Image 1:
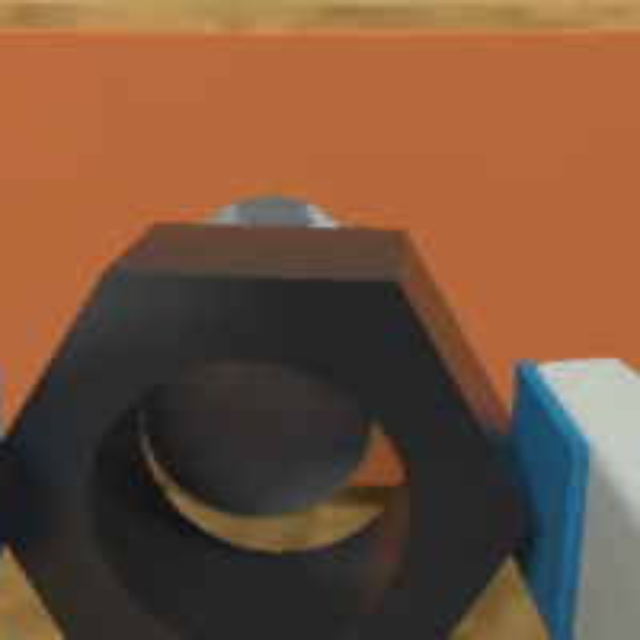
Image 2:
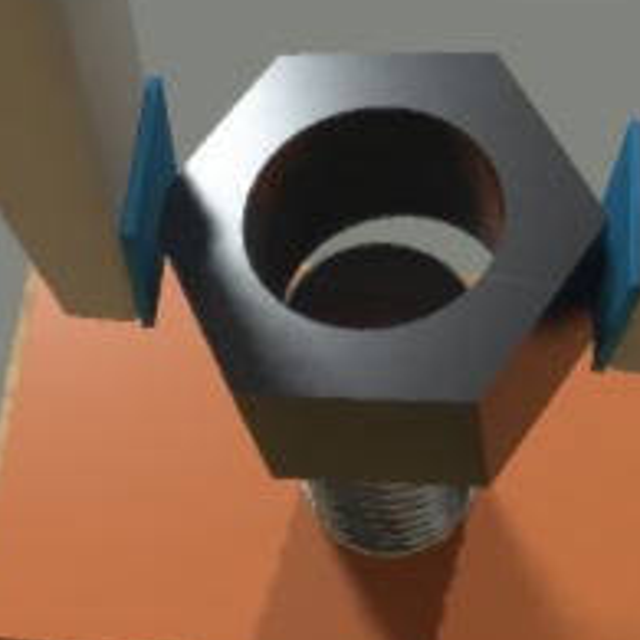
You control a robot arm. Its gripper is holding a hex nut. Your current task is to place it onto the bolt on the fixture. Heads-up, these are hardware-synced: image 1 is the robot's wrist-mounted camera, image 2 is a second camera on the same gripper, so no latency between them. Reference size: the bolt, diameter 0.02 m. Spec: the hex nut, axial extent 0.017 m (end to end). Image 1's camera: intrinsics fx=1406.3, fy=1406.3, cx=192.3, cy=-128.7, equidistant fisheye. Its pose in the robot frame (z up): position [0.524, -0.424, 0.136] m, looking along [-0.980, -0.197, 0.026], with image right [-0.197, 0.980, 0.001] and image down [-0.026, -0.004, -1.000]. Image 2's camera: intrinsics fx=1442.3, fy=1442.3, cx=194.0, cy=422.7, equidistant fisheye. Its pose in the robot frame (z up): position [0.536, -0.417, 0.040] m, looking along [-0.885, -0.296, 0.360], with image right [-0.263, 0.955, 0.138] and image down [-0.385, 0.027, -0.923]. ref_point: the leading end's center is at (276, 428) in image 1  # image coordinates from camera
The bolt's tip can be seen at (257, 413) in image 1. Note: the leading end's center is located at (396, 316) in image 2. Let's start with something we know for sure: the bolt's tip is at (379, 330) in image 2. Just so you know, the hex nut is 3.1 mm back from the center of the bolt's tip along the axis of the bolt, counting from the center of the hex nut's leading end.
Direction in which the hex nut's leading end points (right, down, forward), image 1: [0.17, 0.06, 0.98]
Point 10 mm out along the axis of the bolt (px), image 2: (376, 278)
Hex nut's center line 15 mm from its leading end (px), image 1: (250, 501)
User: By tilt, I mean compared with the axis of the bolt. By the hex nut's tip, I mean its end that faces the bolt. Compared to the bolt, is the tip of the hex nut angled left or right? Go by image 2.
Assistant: Right.
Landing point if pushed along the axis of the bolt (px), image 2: (397, 331)
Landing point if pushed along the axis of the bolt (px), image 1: (277, 414)
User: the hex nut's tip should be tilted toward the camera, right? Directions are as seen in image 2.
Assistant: no
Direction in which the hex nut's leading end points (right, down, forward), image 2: [0.23, 0.41, 0.88]
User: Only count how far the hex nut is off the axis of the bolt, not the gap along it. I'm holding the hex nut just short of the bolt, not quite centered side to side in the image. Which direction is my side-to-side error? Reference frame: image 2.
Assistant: Rightward.
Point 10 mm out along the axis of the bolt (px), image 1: (252, 461)
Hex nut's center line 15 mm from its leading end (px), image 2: (375, 226)
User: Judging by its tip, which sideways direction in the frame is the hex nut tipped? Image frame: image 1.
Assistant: Right
